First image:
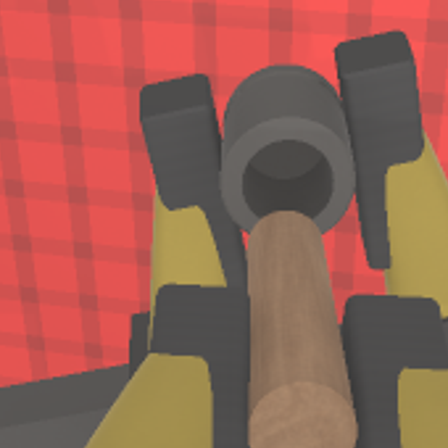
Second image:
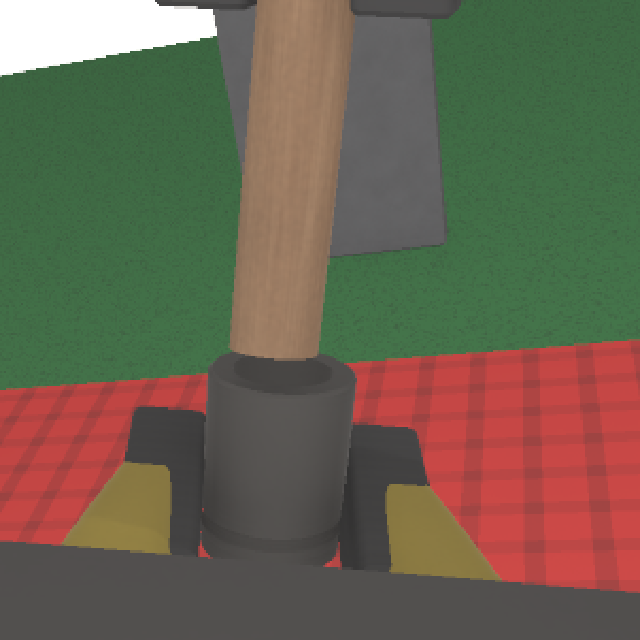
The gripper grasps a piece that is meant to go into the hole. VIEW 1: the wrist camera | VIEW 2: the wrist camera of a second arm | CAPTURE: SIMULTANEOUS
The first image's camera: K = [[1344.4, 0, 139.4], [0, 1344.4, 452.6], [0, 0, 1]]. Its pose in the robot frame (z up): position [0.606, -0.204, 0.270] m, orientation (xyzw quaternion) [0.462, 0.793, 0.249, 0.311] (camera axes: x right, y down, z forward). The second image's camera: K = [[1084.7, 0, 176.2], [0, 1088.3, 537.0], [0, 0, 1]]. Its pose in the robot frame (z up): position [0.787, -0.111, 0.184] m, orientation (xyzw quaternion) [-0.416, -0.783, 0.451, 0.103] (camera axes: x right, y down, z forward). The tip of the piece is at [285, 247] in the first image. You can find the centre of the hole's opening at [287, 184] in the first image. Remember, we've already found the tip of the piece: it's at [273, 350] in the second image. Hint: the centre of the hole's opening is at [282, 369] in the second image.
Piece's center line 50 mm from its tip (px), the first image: [299, 403]
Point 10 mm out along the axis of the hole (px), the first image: [289, 215]
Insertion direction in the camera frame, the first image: [0.07, -0.54, 0.84]
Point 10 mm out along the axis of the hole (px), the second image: [289, 282]
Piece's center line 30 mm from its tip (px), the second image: [302, 44]
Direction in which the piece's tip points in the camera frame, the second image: [-0.06, 0.94, 0.35]
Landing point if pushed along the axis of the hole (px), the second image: [270, 388]
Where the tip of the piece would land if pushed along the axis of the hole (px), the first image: [284, 233]
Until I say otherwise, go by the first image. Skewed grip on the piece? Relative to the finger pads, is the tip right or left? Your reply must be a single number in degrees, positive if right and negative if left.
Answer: 0.4
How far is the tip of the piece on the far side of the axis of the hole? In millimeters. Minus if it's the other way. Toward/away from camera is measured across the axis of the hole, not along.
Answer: 7
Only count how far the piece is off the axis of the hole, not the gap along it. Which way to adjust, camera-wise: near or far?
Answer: Near.
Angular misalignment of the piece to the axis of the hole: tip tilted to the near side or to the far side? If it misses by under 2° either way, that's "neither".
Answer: Far side
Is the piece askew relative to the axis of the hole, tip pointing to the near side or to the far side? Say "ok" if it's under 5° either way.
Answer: Far side
